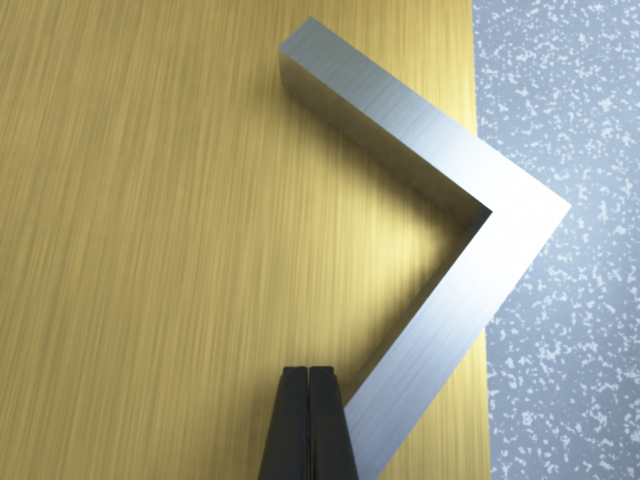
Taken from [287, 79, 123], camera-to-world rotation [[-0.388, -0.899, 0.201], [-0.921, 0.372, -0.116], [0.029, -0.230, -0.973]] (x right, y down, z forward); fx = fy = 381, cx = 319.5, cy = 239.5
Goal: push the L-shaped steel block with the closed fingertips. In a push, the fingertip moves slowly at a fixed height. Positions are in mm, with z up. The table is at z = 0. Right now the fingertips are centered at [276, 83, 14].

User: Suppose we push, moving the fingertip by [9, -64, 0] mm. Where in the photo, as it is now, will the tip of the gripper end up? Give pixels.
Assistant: [495, 257]

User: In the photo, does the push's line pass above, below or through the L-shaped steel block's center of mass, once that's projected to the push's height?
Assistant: Below it

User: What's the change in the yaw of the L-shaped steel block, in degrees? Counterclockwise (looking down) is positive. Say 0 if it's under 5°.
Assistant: 28

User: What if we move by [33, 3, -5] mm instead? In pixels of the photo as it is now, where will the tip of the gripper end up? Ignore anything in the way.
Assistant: [258, 271]

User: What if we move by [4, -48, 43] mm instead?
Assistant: [550, 268]

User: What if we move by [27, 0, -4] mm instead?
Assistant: [273, 285]

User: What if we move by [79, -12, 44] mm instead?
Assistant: [216, 1]
